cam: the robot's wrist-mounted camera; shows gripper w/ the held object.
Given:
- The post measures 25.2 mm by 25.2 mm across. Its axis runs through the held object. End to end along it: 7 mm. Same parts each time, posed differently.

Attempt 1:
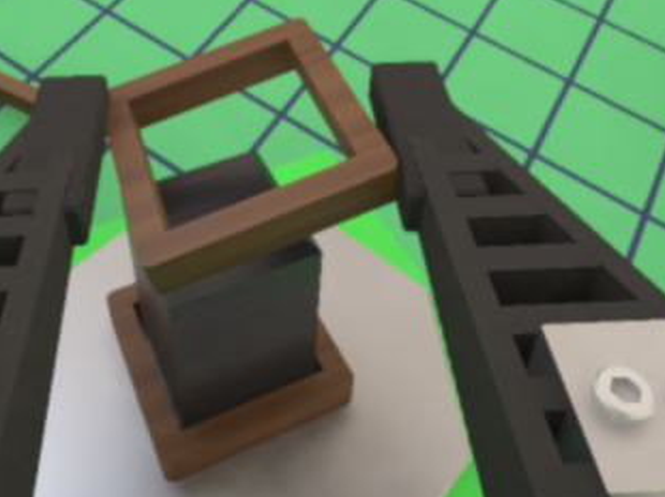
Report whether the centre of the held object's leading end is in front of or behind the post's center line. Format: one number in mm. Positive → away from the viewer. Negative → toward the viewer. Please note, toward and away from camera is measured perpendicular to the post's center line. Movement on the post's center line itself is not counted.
+1
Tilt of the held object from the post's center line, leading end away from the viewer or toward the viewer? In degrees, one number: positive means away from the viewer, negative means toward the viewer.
+4.2
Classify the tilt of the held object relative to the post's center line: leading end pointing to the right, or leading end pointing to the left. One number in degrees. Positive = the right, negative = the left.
+11.5
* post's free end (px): (216, 212)
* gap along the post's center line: 11 mm

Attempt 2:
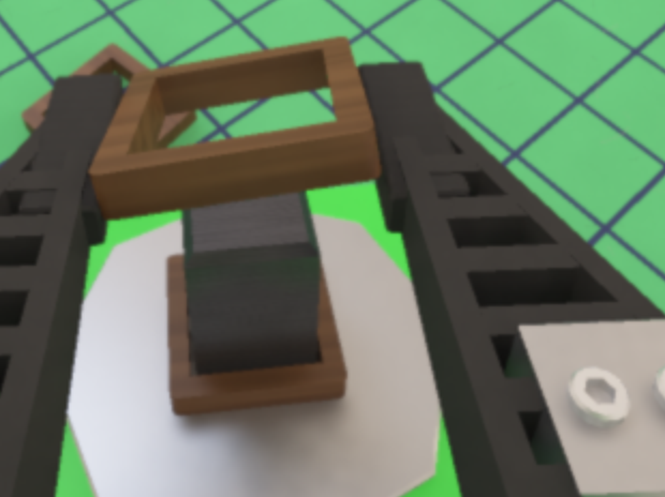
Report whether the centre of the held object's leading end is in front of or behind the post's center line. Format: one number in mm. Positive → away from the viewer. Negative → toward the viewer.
-18
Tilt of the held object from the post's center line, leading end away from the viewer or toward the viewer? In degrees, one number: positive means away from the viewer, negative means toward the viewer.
-16.4
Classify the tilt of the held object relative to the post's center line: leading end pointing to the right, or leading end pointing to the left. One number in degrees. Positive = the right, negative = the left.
+9.2
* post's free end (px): (245, 204)
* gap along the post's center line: 33 mm

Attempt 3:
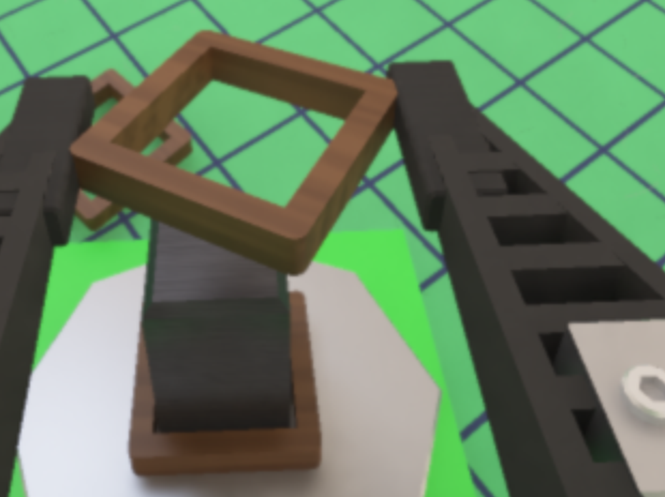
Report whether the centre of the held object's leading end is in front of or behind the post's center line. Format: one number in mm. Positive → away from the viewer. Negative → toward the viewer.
-7
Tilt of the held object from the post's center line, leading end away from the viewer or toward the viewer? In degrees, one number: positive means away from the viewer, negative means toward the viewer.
0.0
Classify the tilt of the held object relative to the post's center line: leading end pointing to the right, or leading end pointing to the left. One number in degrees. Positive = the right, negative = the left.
0.0
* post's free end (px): (215, 250)
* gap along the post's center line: 29 mm

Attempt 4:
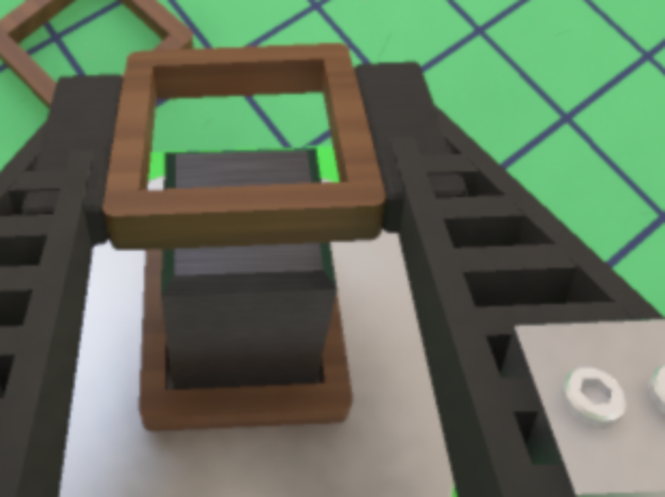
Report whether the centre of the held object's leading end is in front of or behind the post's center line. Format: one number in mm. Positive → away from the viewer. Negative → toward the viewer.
+6
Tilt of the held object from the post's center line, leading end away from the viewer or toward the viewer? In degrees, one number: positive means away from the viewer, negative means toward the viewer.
-10.4
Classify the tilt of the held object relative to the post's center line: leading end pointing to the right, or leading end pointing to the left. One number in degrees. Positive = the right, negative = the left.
+3.0
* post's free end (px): (245, 208)
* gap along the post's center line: 6 mm

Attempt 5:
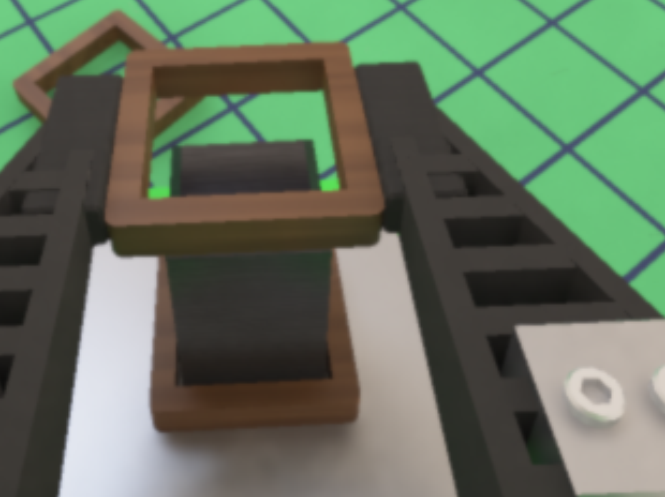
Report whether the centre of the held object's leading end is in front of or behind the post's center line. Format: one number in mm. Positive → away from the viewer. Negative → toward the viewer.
-3
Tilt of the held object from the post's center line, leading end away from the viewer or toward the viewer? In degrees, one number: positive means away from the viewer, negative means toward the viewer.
+3.1
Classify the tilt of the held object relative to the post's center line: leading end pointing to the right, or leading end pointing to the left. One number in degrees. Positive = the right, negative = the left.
+0.2
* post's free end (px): (245, 186)
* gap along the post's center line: 9 mm
